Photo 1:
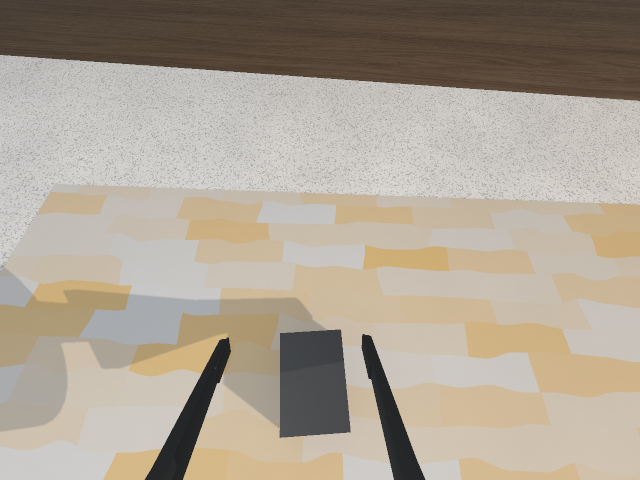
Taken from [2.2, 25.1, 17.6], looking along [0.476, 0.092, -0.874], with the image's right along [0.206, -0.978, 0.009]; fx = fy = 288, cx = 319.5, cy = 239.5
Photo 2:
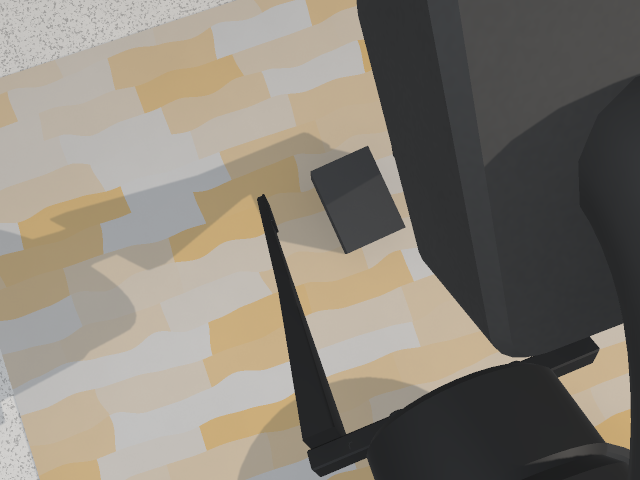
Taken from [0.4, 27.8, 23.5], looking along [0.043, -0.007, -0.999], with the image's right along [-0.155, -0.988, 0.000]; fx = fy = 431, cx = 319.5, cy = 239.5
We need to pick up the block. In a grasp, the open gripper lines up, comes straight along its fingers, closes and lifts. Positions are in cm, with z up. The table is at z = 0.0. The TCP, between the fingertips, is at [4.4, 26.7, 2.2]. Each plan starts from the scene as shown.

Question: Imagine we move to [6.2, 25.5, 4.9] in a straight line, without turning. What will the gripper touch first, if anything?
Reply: Nothing

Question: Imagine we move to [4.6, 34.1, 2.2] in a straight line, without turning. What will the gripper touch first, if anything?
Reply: The block

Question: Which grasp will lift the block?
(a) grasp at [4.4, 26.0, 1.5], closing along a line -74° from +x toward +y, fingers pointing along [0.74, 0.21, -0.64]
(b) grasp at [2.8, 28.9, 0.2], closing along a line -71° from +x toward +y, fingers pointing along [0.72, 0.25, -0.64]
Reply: (a)

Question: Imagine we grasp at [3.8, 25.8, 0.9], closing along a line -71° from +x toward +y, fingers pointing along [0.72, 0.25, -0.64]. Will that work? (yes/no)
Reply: yes

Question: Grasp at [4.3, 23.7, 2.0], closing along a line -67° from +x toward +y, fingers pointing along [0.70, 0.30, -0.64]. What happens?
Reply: A finger hits the block on the way in.

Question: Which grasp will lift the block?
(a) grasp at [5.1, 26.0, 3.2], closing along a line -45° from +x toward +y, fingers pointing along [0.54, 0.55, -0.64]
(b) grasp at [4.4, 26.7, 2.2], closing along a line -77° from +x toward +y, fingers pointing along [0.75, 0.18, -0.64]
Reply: (b)

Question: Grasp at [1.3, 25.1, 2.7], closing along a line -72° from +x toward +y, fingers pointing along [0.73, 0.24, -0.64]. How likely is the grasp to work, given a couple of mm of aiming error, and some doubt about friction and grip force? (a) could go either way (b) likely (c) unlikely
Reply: a

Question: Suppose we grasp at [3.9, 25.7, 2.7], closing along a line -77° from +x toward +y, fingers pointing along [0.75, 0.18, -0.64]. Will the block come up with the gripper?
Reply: No.

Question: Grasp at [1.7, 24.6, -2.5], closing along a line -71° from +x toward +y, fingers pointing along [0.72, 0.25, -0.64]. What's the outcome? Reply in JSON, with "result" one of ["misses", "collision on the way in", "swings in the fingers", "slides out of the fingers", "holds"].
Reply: {"result": "collision on the way in"}
